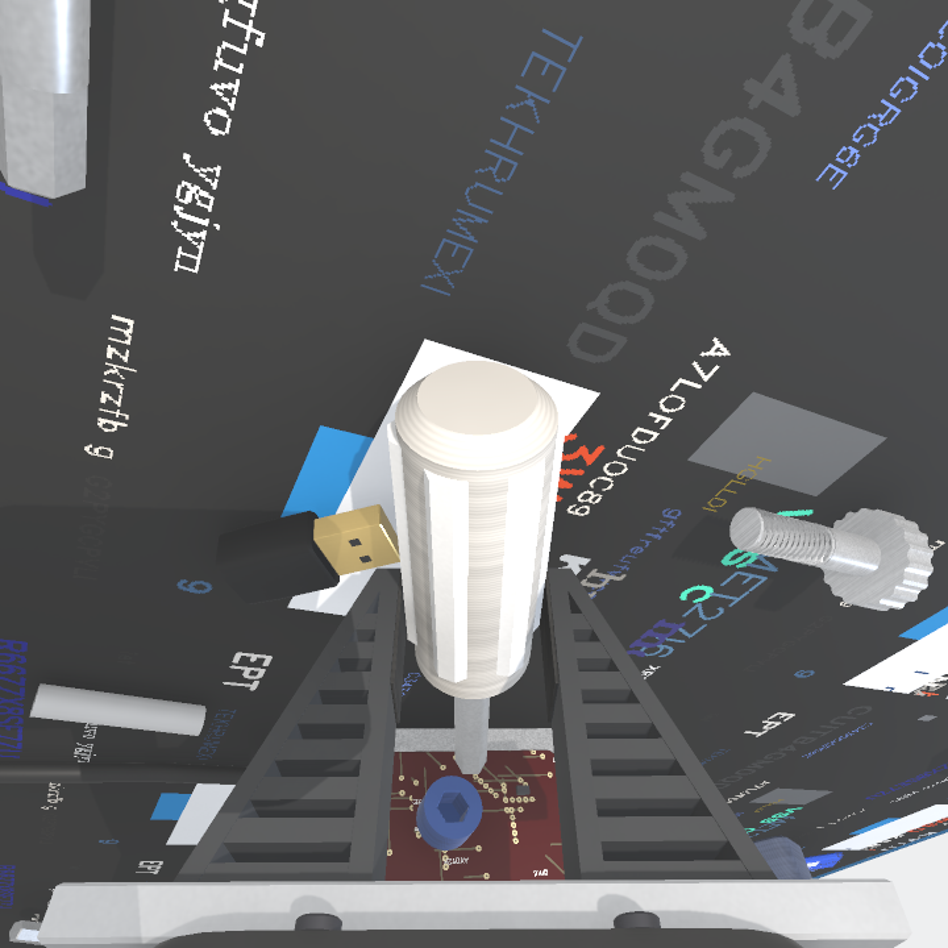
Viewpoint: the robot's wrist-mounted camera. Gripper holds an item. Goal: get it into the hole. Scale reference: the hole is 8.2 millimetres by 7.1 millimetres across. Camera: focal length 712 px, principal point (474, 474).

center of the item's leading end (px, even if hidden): (470, 761)
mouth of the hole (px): (453, 806)
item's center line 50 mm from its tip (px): (472, 643)
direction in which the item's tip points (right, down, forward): [-0.01, 0.72, 0.70]
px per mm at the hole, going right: 3.9
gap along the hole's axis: 19 mm
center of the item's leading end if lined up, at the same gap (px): (473, 779)
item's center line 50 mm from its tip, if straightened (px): (539, 659)
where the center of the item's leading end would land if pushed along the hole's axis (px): (451, 789)
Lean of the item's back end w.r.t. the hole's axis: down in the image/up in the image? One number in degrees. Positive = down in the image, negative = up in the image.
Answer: -3
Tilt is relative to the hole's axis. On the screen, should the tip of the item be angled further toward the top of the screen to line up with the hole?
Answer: Yes
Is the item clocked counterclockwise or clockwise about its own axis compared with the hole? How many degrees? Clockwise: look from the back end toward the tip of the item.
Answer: clockwise, 7°
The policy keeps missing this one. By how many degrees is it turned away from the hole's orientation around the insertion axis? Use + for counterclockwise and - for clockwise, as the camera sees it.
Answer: -7°
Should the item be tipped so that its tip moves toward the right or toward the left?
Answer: Its tip should move toward the left.
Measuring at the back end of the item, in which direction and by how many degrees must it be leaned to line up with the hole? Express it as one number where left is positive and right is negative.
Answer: -14°
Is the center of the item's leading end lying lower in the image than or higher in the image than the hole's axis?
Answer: higher
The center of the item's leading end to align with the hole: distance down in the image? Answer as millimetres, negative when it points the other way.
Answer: +4
